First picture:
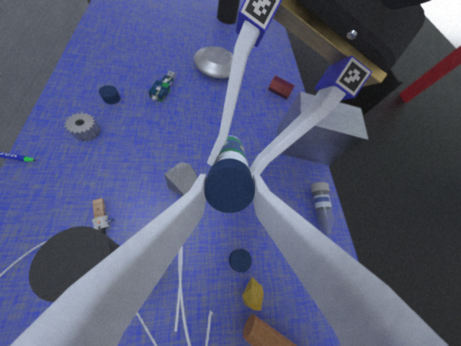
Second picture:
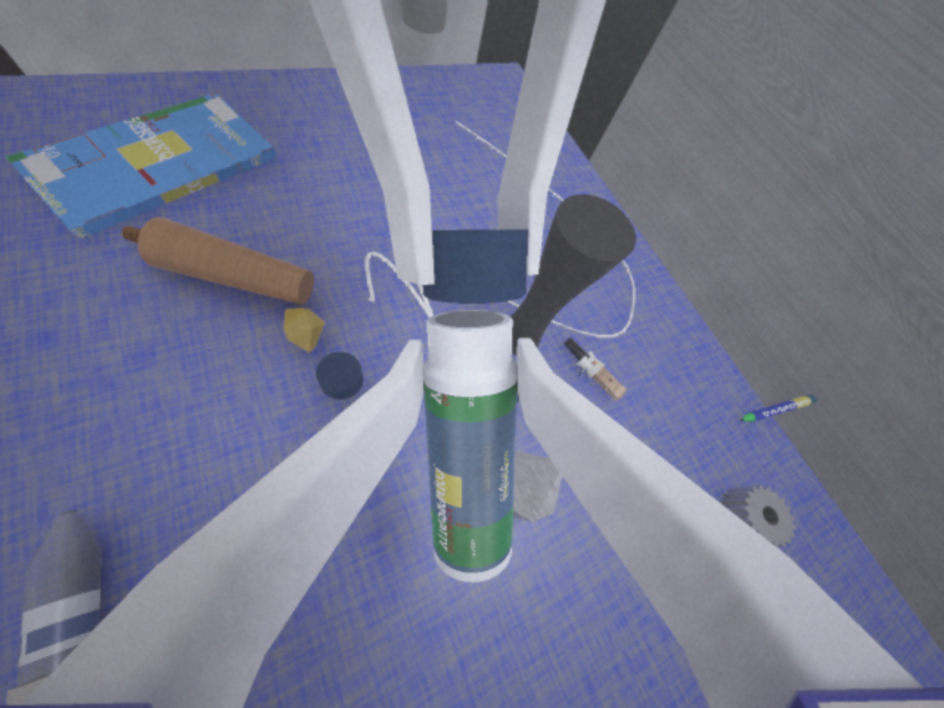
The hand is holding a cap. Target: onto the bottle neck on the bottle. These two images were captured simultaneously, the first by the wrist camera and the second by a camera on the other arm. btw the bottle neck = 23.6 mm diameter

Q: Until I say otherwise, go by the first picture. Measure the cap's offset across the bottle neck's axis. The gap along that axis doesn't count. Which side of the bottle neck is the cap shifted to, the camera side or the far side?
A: The camera side, 2.0 mm.

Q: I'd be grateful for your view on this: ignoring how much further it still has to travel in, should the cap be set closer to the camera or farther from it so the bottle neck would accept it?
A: farther

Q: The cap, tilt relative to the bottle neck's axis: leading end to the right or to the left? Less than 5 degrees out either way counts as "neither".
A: neither

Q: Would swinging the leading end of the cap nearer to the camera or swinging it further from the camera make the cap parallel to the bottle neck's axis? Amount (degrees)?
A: 0 degrees

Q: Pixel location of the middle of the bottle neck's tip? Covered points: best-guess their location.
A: (230, 177)

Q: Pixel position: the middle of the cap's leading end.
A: (229, 179)

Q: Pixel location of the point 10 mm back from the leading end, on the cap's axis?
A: (229, 186)

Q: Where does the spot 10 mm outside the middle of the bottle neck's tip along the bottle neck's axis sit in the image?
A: (230, 184)

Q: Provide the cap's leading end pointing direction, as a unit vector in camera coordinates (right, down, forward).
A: [0.00, -0.37, 0.93]

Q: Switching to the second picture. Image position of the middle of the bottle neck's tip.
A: (469, 318)

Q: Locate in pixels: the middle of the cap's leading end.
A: (474, 293)

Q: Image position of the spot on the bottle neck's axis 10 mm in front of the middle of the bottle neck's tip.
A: (469, 282)

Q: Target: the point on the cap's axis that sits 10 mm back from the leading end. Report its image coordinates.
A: (474, 255)

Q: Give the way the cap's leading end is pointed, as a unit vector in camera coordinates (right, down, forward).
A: [0.01, 0.94, 0.33]

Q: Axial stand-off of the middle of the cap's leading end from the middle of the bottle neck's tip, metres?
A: 0.0071 m

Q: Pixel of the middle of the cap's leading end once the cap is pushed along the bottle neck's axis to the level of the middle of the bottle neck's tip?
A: (474, 319)

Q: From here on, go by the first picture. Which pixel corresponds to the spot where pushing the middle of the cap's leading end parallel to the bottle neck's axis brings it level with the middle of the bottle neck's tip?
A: (229, 175)

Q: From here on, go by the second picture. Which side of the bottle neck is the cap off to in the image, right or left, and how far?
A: Right, 1.4 mm

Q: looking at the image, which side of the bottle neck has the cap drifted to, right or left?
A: right
